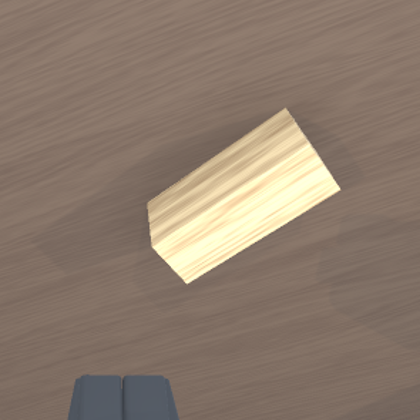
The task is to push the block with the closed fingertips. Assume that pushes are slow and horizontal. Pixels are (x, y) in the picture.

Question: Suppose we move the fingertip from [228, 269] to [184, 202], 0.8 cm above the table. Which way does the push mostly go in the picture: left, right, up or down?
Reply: up

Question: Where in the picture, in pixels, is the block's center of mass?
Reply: [235, 197]

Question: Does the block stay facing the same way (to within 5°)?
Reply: No
